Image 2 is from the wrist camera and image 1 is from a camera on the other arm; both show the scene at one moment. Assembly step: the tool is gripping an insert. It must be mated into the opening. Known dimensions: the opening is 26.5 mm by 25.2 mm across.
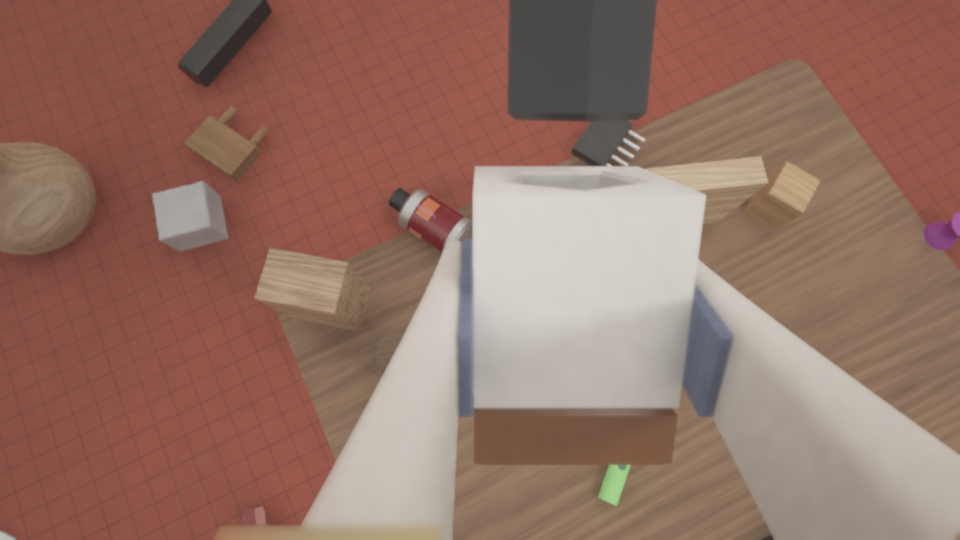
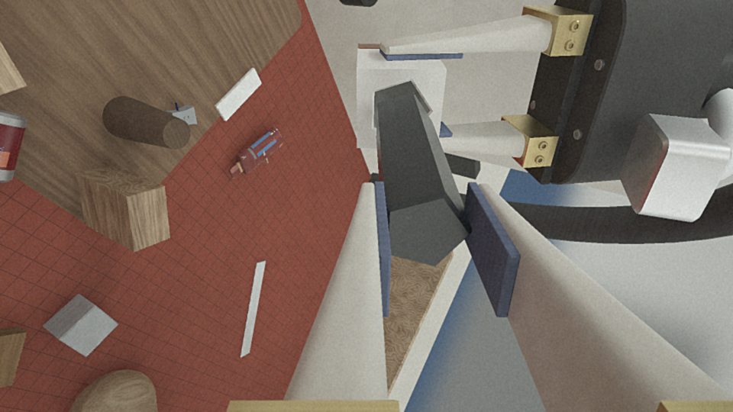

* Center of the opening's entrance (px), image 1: (570, 178)
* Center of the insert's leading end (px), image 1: (573, 119)
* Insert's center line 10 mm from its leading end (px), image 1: (575, 60)
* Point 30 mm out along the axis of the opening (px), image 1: (578, 3)
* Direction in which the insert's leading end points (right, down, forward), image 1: [0.00, 0.95, 0.30]
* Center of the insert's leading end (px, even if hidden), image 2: (401, 119)
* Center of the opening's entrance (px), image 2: (399, 110)
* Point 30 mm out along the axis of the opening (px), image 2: (405, 138)
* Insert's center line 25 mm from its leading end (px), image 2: (406, 144)
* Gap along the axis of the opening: 10.8 mm
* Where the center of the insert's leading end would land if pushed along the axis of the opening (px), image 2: (399, 110)
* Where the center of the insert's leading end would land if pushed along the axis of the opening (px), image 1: (570, 178)
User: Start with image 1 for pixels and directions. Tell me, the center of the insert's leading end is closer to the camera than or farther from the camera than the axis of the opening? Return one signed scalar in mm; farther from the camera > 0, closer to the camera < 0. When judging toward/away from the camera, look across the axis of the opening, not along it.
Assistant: 0.0
